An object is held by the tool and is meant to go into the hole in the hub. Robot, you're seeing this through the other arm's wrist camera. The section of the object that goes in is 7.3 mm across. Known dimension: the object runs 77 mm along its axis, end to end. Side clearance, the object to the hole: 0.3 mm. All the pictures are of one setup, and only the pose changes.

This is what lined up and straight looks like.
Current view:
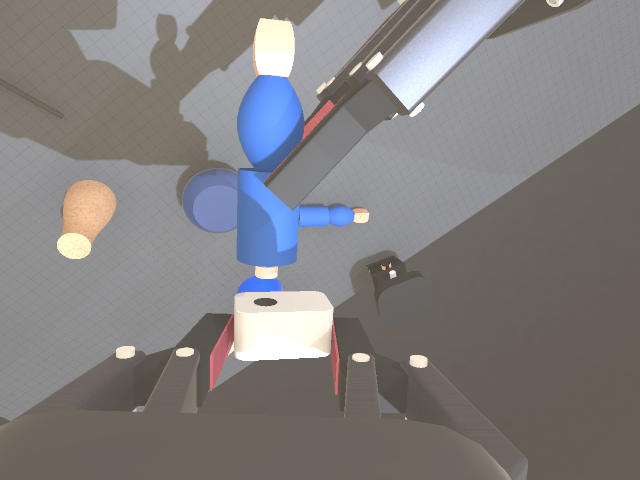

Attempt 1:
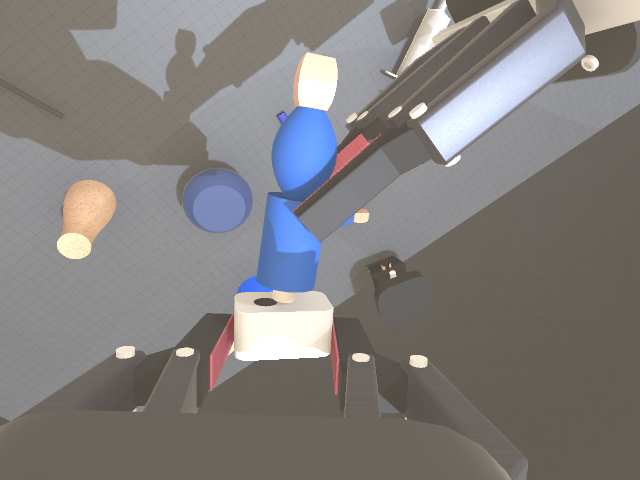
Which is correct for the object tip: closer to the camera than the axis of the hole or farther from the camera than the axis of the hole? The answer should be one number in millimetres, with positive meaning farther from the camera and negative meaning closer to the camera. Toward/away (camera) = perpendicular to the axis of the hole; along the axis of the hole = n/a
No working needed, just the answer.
0

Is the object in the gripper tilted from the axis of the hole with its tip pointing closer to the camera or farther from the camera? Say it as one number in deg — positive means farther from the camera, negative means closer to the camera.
0

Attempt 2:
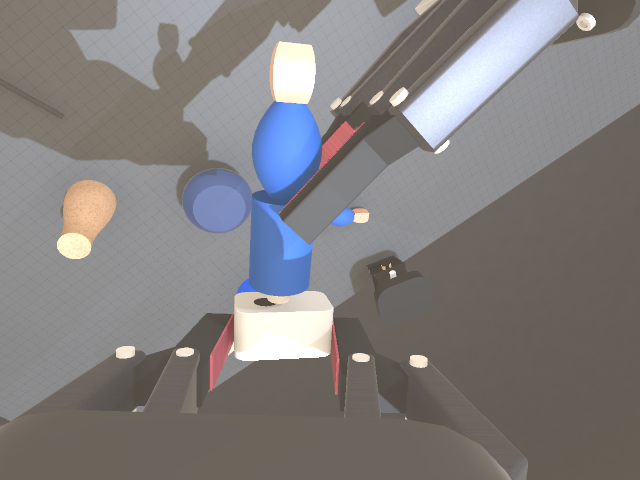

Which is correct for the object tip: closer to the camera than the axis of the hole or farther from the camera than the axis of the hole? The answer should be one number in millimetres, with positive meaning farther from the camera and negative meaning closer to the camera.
-2

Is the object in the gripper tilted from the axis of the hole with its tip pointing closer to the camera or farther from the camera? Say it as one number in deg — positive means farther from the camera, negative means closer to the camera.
7

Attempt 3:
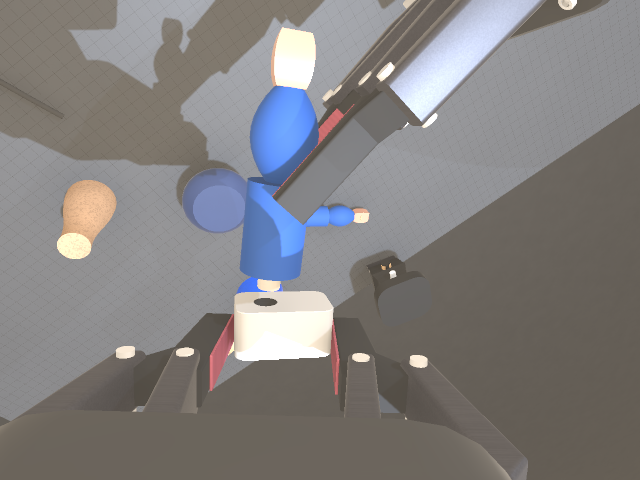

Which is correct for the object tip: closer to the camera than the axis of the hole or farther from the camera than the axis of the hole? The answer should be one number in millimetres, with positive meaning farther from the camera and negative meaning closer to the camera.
-3

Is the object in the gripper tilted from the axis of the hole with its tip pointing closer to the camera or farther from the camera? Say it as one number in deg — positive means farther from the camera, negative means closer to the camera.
2

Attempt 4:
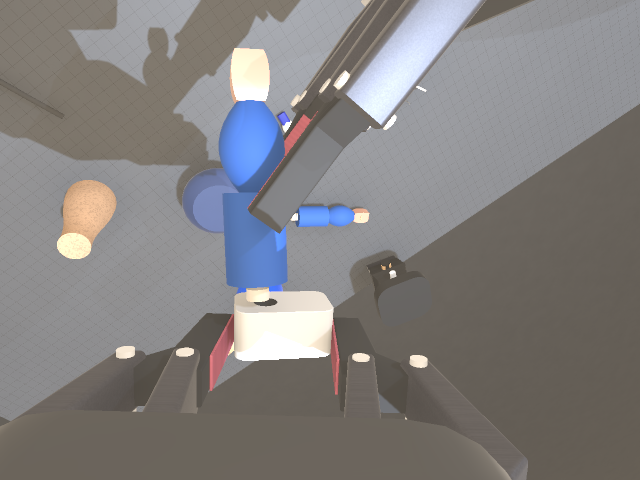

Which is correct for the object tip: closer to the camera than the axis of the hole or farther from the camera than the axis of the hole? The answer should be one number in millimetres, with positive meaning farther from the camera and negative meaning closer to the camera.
-4

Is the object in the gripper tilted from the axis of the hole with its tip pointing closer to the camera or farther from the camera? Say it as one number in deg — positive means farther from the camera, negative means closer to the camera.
-7

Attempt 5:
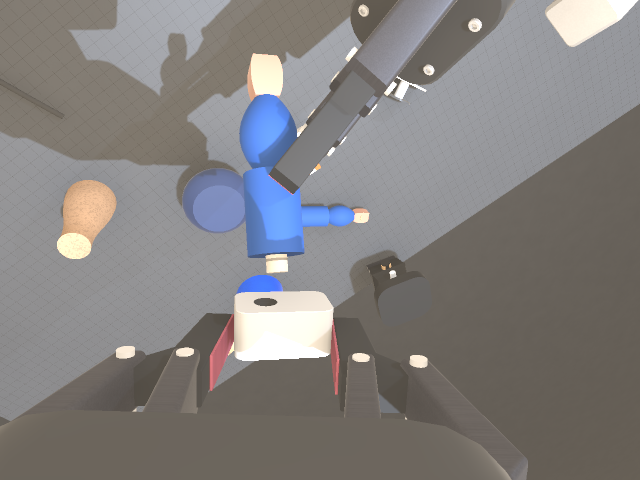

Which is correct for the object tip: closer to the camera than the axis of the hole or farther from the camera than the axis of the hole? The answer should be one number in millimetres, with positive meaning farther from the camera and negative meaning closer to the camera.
5

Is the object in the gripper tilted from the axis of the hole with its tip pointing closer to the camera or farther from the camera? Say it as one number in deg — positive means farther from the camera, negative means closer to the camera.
-20

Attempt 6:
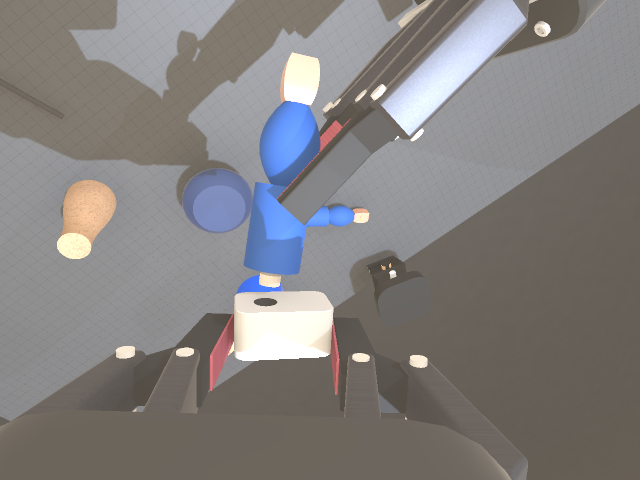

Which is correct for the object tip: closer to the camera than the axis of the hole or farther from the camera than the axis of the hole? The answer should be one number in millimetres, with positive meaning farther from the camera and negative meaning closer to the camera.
8

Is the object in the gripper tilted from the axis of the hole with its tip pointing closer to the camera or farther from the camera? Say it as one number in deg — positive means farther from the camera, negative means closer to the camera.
-6
